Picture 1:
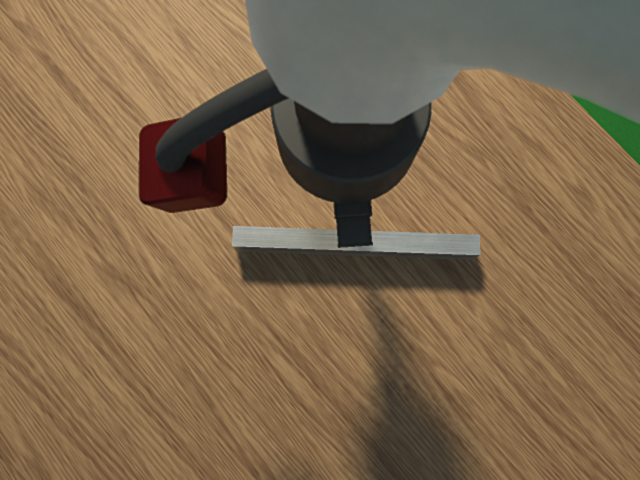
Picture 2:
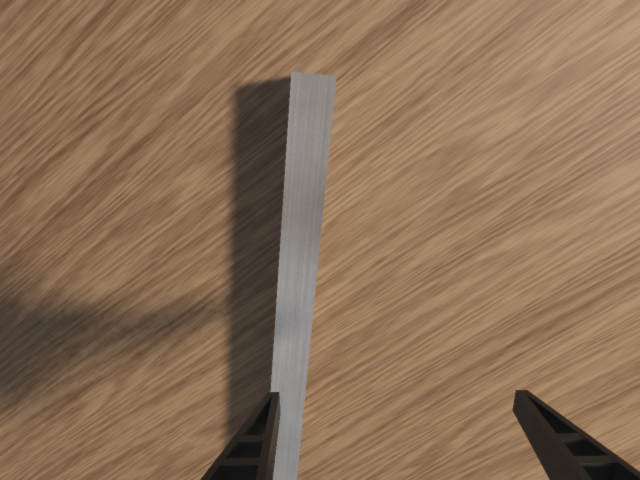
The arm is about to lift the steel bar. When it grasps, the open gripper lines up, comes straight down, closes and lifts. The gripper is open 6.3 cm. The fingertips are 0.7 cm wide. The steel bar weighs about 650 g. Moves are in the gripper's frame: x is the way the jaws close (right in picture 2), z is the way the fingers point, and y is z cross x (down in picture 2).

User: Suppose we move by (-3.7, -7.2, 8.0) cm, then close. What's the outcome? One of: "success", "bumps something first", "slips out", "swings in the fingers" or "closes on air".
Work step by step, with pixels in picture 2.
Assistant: Open fingertips: (198, 114) and (357, 111)
Their height above the table: 1.5 cm
Way in: clear.
The fingers overlap it by 1.1 cm from their tips.
Width at the pads: 1.6 cm
Once gripped, the pads press on it head-on.
Weight: about 650 g
Center of mass: (296, 298), 8.4 cm horizontally from the middle of where it's gripped
That's more twist than the pads can resist.
Answer: swings in the fingers

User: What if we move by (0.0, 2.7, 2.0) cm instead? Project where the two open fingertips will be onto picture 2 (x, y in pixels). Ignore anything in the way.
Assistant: (289, 426) and (476, 425)

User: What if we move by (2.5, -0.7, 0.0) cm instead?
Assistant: (373, 380) and (613, 378)

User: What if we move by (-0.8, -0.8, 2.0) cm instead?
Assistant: (259, 337) and (464, 335)

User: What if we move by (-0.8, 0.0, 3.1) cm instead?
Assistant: (264, 338) and (449, 336)

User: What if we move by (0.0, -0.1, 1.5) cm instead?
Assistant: (284, 365) and (492, 363)

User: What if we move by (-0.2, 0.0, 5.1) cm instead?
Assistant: (287, 310) and (450, 308)

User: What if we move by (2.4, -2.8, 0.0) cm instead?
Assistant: (369, 310) and (625, 307)
